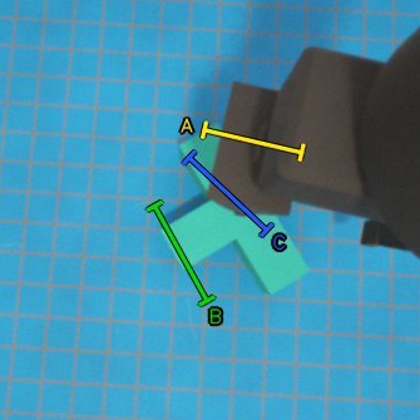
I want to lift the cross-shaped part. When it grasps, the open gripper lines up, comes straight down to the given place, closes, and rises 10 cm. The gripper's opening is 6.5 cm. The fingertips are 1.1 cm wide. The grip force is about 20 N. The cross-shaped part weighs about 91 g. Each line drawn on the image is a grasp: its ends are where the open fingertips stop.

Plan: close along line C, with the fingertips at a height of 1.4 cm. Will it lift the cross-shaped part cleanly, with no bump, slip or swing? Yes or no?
No
